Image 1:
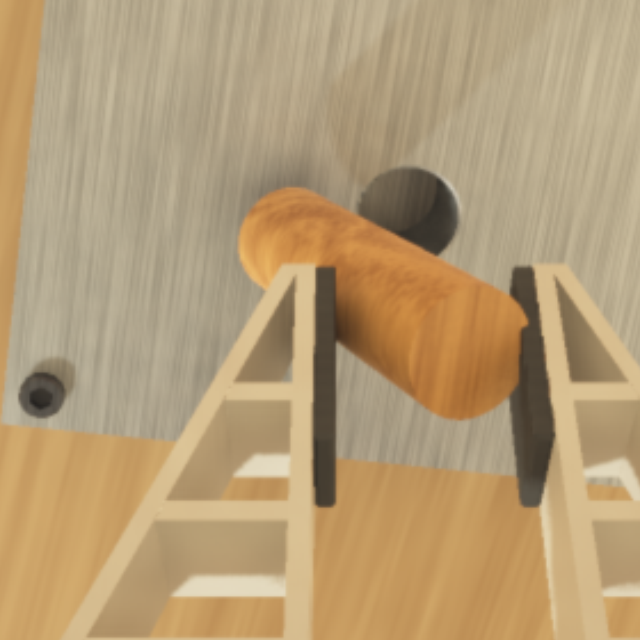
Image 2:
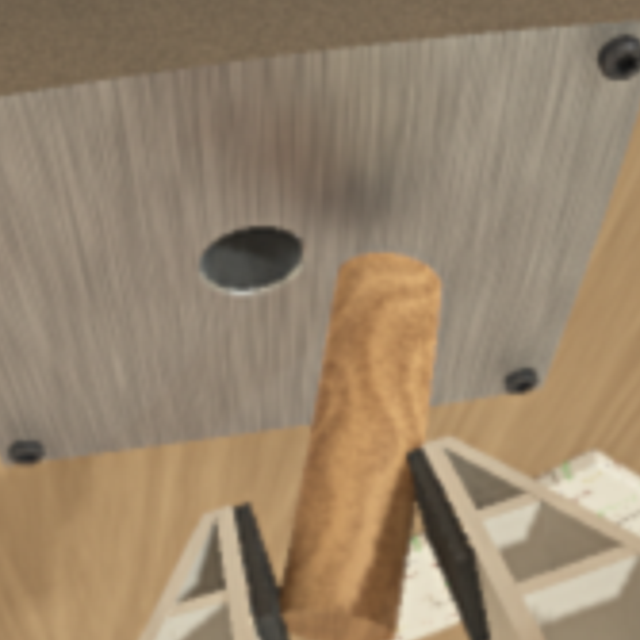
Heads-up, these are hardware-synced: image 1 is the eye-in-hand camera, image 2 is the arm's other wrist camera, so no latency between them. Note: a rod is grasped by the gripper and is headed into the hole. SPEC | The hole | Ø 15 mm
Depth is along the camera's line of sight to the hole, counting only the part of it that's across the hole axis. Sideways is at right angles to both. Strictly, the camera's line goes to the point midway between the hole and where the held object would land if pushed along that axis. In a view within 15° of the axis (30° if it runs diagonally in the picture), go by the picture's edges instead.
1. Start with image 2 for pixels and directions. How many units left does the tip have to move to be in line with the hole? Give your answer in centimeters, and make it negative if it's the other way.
+1.80
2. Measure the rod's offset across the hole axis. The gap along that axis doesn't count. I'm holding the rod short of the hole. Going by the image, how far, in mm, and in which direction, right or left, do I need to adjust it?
18.0 mm, left
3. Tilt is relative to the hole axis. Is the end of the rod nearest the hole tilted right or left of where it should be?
right
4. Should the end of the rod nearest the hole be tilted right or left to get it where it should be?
left
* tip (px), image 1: [288, 239]
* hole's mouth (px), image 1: [408, 218]
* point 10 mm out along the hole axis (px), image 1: [419, 237]
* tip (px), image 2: [388, 284]
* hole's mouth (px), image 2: [252, 261]
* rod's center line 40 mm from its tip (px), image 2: [347, 557]
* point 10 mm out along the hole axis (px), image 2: [263, 318]
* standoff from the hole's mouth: 0.92 cm
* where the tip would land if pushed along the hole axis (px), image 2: [374, 232]
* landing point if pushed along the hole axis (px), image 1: [284, 222]
